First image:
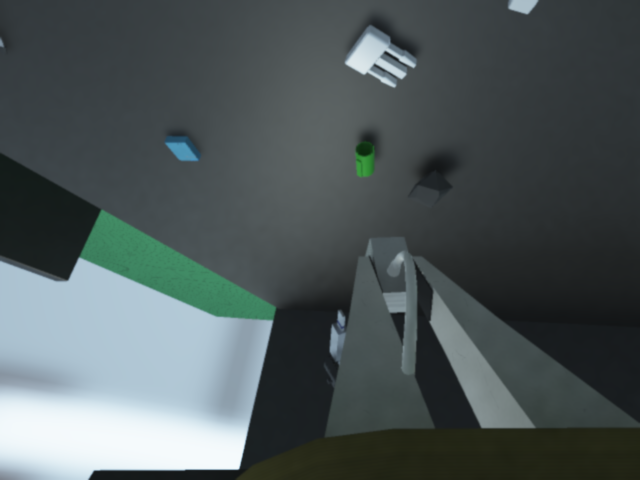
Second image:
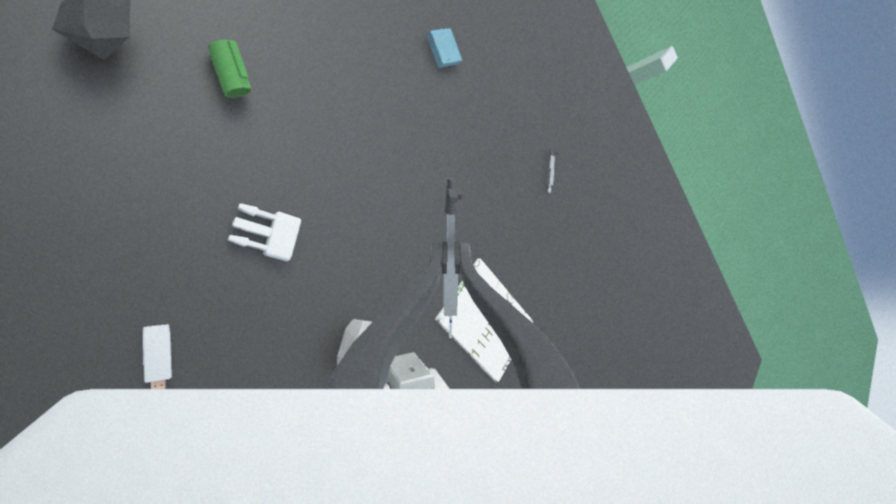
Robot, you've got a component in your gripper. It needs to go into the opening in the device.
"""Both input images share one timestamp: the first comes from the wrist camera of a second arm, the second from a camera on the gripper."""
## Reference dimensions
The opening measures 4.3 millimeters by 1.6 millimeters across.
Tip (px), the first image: (341, 313)
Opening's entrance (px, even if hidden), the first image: (384, 293)
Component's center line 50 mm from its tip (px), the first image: (335, 375)
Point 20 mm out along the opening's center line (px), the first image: (375, 316)
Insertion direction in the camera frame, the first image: [0.05, -0.59, -0.81]
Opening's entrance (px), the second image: (411, 369)
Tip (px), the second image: (450, 335)
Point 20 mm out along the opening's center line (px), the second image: (407, 318)
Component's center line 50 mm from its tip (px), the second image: (450, 206)
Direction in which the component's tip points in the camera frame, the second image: [0.00, 0.93, 0.36]
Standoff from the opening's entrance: 10.8 mm
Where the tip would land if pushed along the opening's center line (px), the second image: (452, 362)
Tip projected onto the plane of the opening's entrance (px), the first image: (344, 300)

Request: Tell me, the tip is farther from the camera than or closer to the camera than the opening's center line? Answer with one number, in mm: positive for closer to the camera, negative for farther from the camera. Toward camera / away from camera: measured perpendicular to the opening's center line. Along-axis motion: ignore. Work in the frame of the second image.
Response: -3.0

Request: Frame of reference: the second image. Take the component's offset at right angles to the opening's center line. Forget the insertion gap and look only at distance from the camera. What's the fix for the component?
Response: Move it toward the camera.

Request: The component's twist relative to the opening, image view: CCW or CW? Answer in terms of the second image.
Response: CW

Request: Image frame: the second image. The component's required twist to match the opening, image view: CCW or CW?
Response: CCW

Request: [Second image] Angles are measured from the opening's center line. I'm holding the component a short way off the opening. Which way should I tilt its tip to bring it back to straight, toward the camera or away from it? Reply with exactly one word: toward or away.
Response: toward

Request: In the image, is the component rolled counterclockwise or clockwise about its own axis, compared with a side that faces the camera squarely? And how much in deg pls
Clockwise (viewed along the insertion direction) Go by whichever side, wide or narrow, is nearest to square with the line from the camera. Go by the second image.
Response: Unclear from this view: probably between 31 deg clockwise and 16 deg counterclockwise. I'd look again from closer, or from another side.

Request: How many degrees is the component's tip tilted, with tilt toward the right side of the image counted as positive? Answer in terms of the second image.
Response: -3°

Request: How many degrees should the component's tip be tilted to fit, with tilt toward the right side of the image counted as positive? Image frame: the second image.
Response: 3°

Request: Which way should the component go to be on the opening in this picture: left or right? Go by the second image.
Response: left

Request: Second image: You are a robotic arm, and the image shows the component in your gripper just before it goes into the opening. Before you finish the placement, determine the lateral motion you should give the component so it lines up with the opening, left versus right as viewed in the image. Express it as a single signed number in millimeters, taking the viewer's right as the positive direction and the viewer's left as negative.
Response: -15.3 mm

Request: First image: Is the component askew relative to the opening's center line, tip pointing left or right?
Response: Left

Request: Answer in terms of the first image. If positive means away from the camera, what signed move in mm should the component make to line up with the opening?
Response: +8.2 mm

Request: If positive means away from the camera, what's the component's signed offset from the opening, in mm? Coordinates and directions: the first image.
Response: -8.2 mm
